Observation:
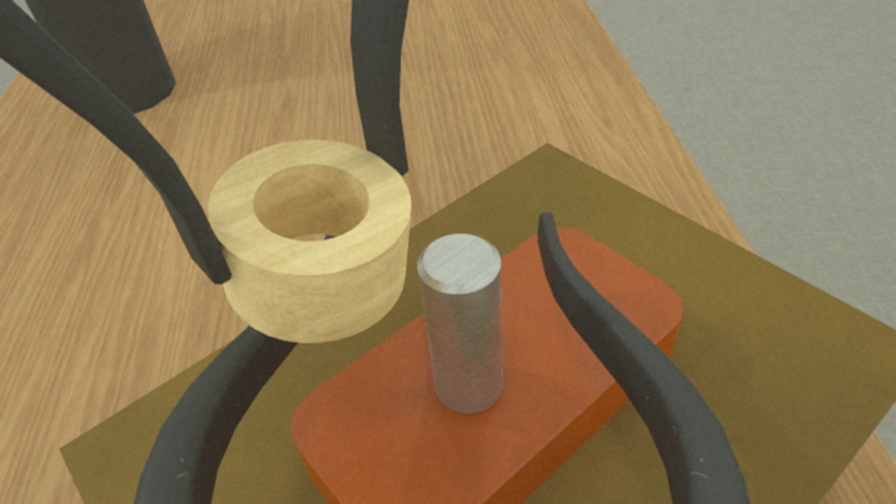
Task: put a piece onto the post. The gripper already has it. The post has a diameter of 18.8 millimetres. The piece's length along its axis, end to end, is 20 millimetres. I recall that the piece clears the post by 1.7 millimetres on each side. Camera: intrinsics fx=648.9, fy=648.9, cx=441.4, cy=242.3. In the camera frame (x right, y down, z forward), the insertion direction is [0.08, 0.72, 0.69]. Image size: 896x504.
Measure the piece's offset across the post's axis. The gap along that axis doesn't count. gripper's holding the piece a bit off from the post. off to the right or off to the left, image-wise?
to the left
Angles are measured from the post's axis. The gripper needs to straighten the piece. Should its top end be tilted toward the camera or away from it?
away
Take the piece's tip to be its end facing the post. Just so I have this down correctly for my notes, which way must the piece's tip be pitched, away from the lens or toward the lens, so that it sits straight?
Toward
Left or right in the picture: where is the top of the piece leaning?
Right
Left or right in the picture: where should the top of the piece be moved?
Left
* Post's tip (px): (458, 258)
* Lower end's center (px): (316, 270)
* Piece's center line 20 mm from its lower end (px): (312, 202)
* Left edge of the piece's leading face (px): (223, 278)
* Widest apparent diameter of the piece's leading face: 181 px
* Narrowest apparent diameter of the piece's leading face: 133 px
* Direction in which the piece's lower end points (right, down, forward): [-0.10, 0.69, 0.71]
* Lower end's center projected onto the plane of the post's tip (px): (319, 282)
